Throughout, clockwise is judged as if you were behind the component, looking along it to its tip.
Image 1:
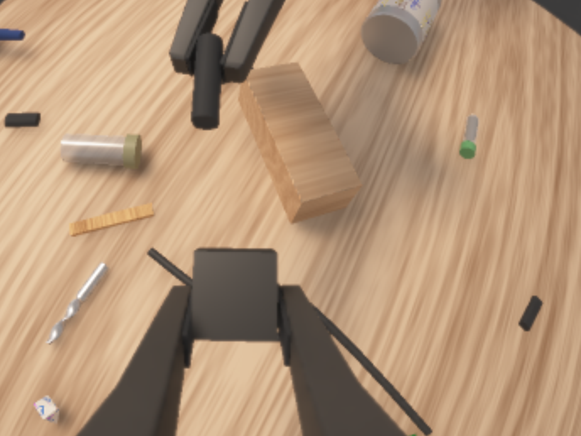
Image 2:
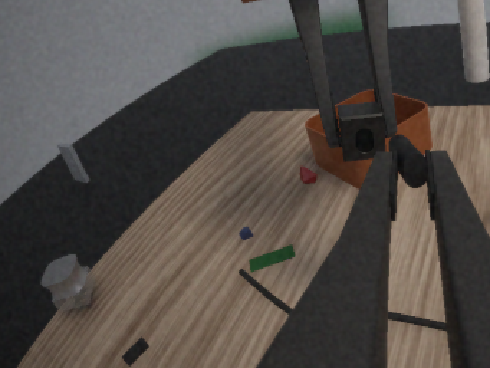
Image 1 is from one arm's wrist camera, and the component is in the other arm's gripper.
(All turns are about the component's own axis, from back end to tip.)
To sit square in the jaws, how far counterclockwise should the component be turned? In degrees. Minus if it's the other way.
-1.8
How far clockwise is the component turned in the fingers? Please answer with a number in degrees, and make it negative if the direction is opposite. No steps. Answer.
-1.8
